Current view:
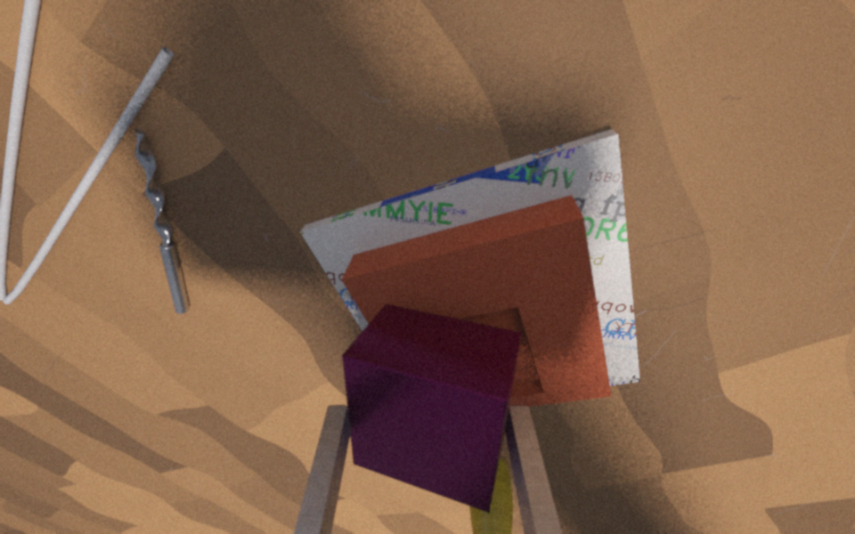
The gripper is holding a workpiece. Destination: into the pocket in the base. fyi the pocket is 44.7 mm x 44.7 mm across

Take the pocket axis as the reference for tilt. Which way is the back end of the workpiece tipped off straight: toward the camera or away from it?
The back end is tipped toward the camera.
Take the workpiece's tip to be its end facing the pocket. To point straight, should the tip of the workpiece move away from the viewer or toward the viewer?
toward
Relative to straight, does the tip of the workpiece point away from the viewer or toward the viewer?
away
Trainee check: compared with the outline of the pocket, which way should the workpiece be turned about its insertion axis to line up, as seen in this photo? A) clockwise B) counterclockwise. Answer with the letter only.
B
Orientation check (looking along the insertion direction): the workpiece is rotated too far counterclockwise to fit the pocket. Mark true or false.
False
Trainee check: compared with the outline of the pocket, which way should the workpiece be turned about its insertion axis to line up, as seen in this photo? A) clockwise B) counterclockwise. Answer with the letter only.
B
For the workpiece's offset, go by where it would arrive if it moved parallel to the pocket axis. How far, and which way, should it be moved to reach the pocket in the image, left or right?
8 mm right
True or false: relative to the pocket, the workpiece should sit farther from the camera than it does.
True
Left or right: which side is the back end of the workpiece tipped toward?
Left
